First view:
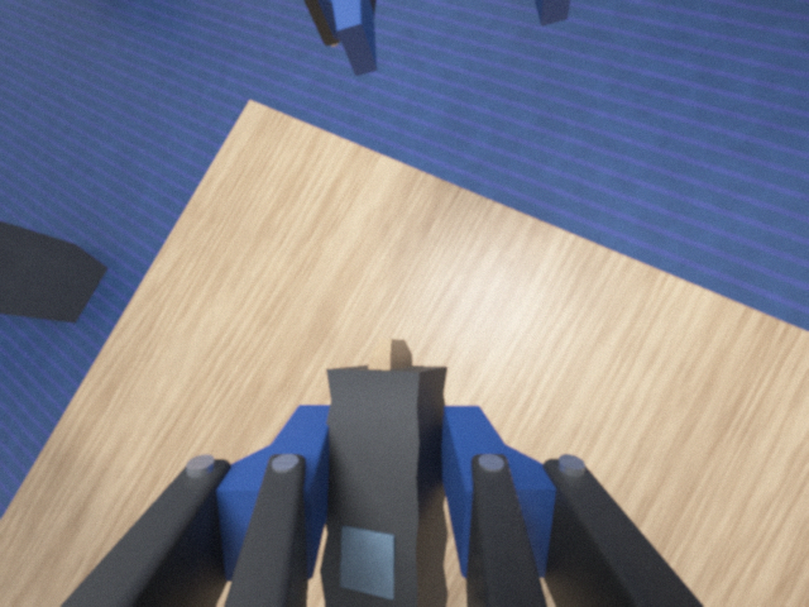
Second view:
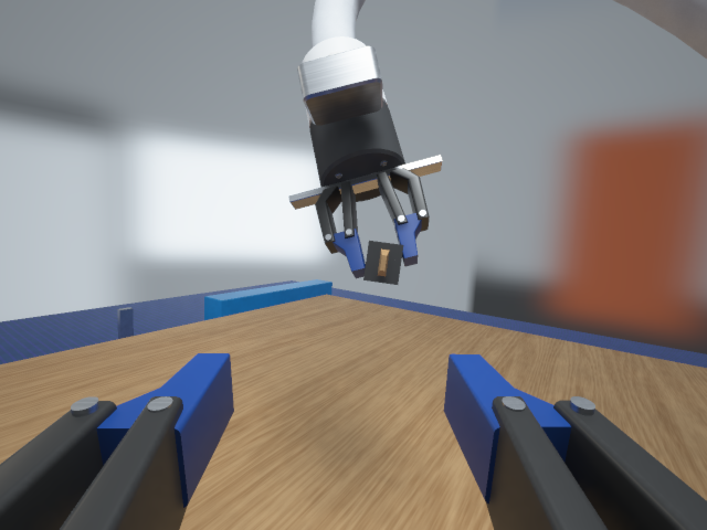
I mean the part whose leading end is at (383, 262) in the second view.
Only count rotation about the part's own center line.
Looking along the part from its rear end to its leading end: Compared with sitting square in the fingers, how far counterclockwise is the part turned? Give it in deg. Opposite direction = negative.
21.7
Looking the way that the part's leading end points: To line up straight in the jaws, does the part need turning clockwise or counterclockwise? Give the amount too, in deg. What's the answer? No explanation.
21.7 degrees clockwise
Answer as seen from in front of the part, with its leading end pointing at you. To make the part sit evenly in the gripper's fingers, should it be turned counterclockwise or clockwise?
counterclockwise
